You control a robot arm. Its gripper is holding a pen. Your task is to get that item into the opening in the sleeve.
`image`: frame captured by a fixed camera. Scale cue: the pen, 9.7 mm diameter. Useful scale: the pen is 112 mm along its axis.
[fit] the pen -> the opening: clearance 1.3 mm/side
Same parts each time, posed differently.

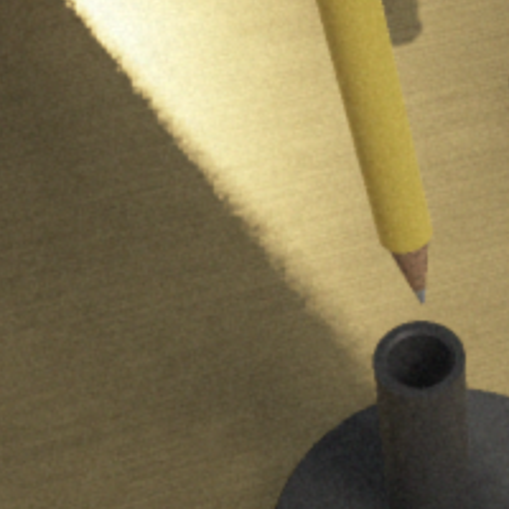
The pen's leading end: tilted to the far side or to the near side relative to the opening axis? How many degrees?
Near side, 6°
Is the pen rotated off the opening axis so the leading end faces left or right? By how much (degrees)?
Right, 7°
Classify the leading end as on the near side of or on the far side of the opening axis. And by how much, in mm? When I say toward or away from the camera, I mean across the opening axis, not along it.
Far side, 5 mm
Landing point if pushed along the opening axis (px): x=424, y=338
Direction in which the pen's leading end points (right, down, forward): [0.07, 0.71, 0.70]

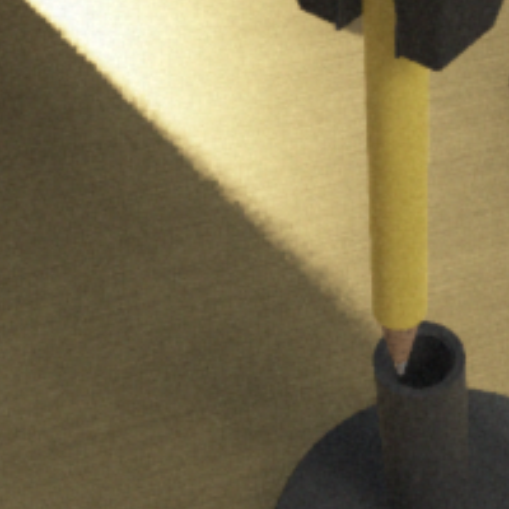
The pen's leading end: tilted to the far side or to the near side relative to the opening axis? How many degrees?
Near side, 3°
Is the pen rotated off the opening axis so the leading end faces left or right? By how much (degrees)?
Left, 3°
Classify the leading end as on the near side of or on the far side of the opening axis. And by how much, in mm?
Near side, 4 mm
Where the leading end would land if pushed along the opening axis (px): x=400, y=377
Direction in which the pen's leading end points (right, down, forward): [-0.09, 0.70, 0.71]

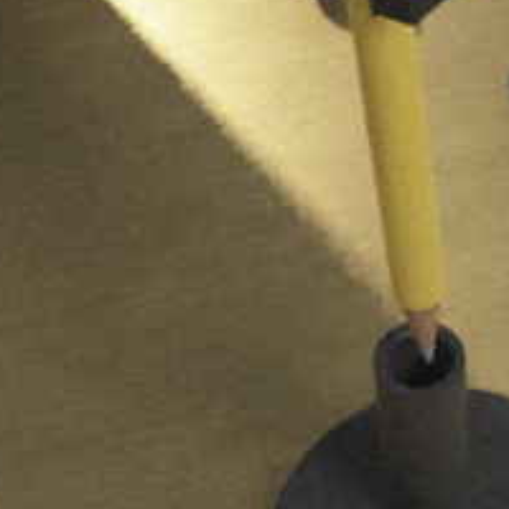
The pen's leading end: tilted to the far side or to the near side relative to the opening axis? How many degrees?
Near side, 8°
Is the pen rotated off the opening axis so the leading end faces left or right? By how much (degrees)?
Right, 3°
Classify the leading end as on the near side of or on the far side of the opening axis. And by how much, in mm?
Near side, 2 mm
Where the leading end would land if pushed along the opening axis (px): x=428, y=364
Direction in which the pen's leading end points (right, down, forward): [0.01, 0.75, 0.66]

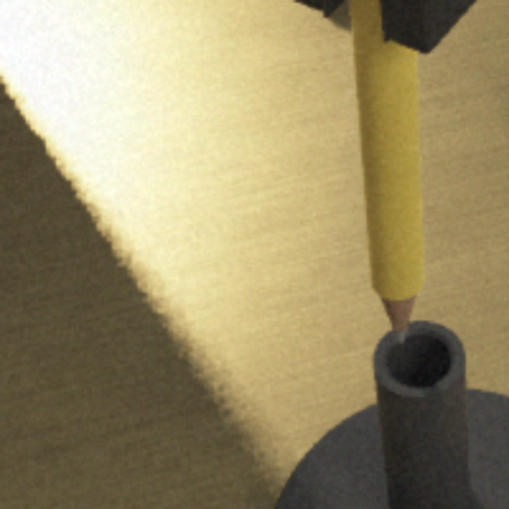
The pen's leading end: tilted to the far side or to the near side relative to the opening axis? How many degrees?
Near side, 1°
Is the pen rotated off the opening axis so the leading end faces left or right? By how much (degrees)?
Left, 1°
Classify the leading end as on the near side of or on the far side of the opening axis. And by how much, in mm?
Far side, 3 mm
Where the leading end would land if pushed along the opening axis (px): x=401, y=346
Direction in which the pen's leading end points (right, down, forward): [-0.07, 0.67, 0.74]

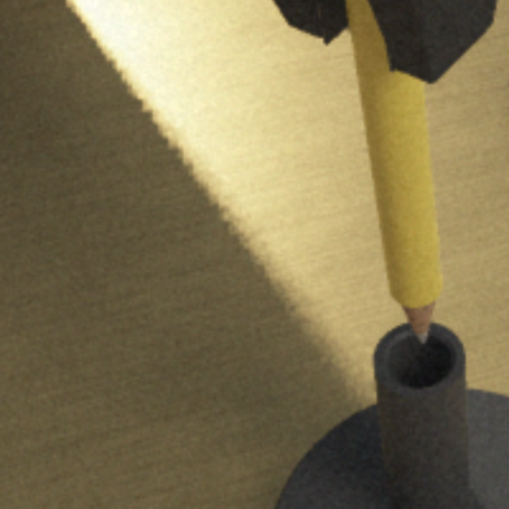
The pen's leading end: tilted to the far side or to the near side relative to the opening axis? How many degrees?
Far side, 2°
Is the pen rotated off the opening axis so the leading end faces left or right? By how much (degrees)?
Right, 2°
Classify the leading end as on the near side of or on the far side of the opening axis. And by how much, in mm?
Far side, 1 mm
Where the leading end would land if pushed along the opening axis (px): x=423, y=352
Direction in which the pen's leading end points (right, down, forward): [-0.03, 0.62, 0.79]

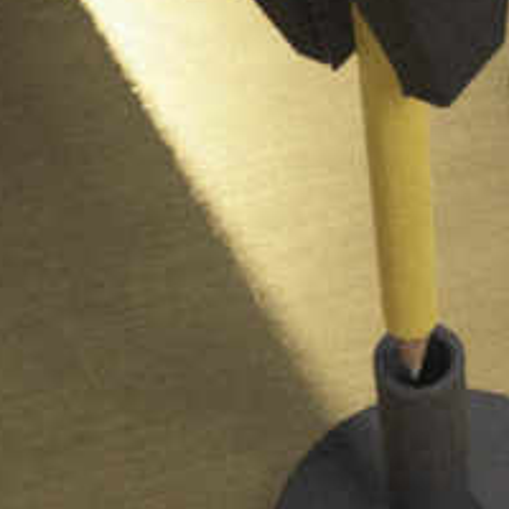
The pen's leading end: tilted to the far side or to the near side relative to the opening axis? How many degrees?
0°
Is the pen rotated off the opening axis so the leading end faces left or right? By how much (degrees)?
0°
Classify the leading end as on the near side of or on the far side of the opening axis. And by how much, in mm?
Near side, 5 mm
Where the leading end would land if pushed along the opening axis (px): x=415, y=381
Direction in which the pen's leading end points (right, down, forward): [-0.06, 0.65, 0.75]

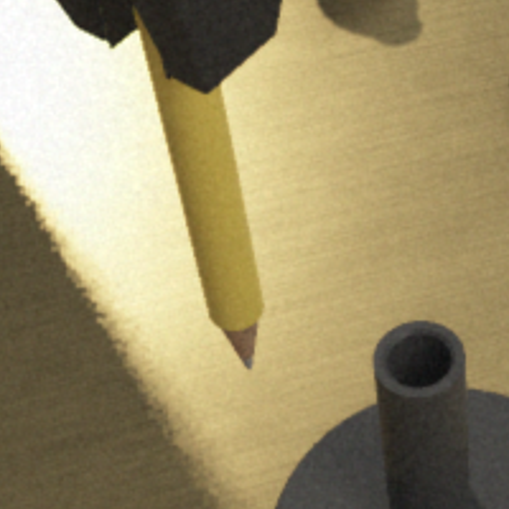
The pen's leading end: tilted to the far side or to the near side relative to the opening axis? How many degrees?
0°
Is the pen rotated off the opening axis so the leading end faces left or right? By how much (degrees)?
0°
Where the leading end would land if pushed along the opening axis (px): x=251, y=378
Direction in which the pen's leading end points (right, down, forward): [-0.06, 0.65, 0.75]

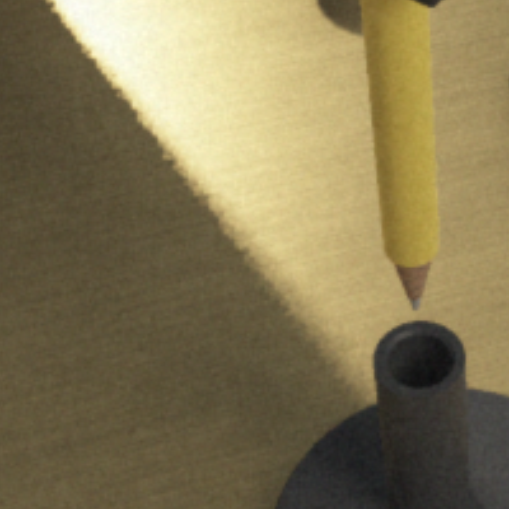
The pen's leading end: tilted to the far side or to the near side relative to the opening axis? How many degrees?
0°
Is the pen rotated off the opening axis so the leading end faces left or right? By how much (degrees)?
0°
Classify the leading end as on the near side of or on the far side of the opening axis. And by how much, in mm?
0 mm
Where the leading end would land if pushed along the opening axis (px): x=419, y=358
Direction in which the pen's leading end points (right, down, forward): [-0.06, 0.65, 0.75]
